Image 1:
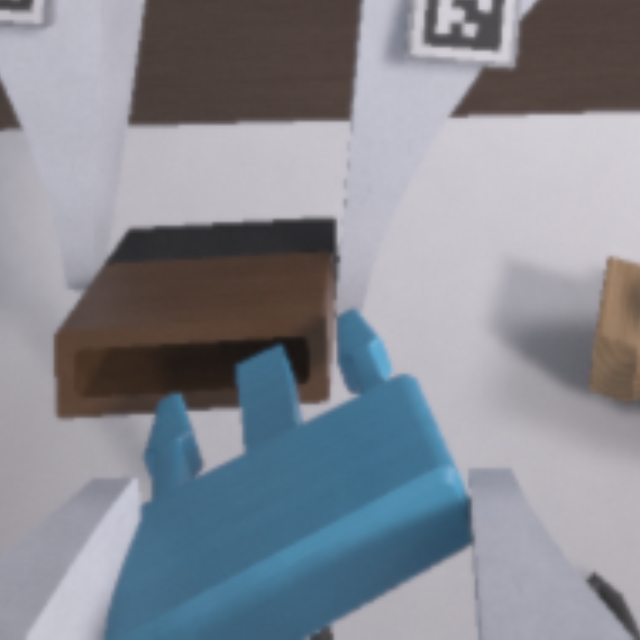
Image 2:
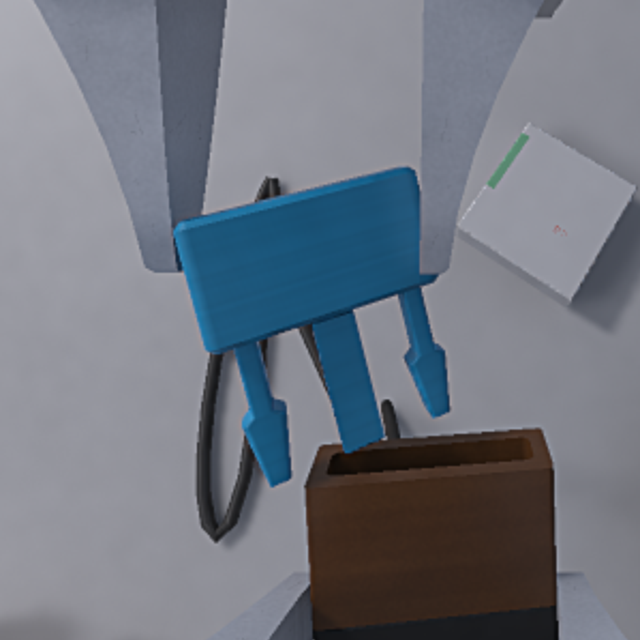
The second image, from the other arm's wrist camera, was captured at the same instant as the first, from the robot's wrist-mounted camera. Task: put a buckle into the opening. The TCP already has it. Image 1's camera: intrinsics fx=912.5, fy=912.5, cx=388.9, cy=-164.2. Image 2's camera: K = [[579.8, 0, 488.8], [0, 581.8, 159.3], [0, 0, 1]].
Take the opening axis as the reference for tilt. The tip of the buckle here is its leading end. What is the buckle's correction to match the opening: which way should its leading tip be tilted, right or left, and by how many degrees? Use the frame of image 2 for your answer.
Left, 11 degrees
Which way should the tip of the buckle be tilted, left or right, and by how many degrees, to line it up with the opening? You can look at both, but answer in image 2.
Left, 11 degrees
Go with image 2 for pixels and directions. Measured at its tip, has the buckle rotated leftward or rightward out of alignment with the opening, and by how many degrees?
Rightward, 11°
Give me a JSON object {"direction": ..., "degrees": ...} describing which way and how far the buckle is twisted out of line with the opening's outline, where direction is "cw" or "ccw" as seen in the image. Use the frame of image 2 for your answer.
{"direction": "ccw", "degrees": 18}
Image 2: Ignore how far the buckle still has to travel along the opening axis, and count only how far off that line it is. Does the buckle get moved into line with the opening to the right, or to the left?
right
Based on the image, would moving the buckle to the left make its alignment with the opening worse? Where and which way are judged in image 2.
Yes
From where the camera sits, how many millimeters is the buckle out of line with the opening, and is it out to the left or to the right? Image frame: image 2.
11 mm, to the left
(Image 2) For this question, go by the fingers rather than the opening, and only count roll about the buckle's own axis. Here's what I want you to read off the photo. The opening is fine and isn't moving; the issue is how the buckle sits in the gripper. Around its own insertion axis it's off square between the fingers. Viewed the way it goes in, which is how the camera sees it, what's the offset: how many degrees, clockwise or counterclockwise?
18 degrees counterclockwise
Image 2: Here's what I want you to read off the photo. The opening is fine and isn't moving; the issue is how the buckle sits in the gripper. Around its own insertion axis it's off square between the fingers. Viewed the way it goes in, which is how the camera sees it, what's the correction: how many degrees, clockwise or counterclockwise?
18 degrees clockwise
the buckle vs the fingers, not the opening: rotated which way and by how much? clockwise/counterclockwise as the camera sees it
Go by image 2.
counterclockwise, 18°
